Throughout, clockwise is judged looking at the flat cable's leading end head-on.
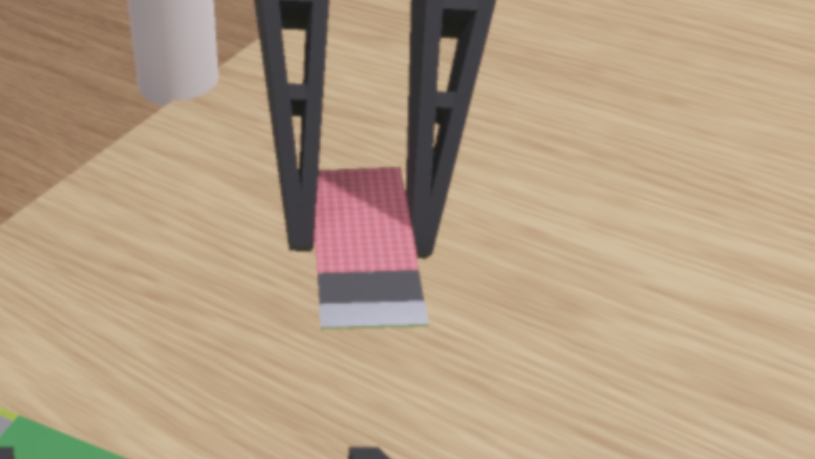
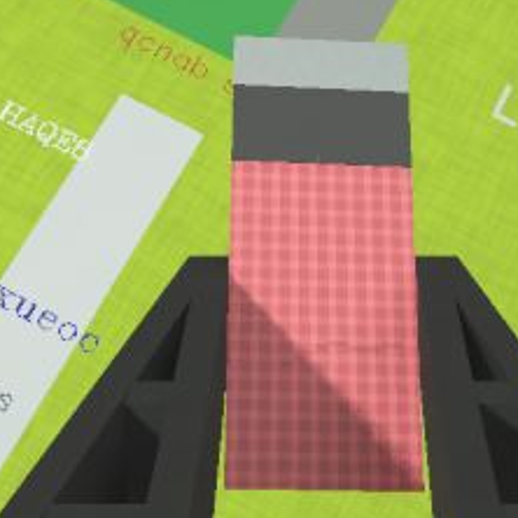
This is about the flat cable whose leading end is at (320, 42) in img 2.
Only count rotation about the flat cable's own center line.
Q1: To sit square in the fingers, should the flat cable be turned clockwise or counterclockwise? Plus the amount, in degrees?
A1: Clockwise, 7 degrees

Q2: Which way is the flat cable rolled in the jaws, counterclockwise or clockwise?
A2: Counterclockwise
